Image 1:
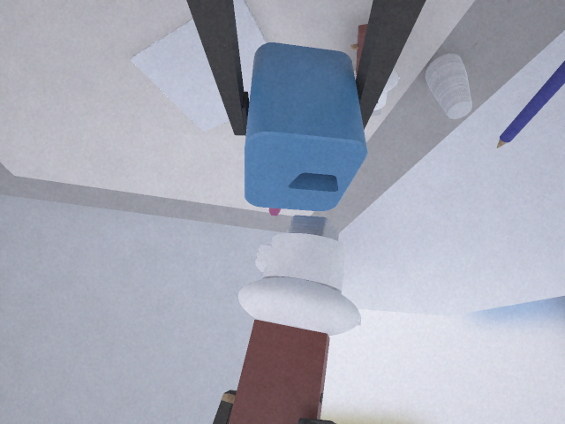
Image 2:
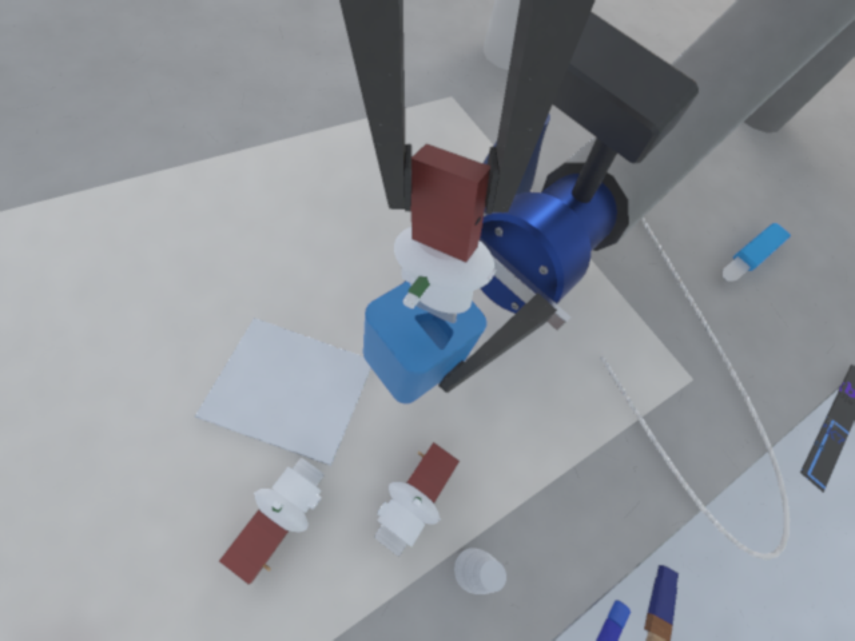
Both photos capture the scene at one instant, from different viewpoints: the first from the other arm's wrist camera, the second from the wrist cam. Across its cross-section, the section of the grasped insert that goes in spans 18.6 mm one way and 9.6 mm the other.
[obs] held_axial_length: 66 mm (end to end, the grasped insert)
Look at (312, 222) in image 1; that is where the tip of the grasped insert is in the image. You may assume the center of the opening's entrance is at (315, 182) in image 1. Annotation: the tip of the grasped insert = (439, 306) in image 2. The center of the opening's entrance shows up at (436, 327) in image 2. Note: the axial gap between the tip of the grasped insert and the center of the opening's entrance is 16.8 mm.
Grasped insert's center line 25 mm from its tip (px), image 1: (298, 293)
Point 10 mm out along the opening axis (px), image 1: (316, 205)
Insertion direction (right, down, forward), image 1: [0.01, -0.88, 0.48]
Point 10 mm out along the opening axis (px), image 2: (440, 317)
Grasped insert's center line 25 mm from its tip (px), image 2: (442, 264)
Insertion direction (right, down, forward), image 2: [-0.16, 0.45, 0.88]
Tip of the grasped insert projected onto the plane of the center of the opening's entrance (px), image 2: (432, 325)
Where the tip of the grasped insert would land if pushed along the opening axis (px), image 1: (310, 182)
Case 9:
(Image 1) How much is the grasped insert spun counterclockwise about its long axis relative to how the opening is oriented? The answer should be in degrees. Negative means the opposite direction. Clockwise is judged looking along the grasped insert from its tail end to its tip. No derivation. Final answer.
20
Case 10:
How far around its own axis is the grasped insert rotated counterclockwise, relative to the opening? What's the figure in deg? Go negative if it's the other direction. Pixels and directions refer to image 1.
20
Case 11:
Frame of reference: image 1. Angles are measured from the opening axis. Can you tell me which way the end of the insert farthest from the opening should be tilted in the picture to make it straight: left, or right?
Right
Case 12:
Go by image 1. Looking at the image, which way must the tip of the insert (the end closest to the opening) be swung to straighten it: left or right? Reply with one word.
left
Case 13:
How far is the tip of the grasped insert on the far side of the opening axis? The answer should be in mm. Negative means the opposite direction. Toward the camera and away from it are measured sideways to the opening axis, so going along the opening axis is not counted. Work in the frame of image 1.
0.1
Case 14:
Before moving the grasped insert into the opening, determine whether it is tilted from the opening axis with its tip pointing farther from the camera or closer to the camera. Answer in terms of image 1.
Farther
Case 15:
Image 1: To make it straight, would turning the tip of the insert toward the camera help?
Yes
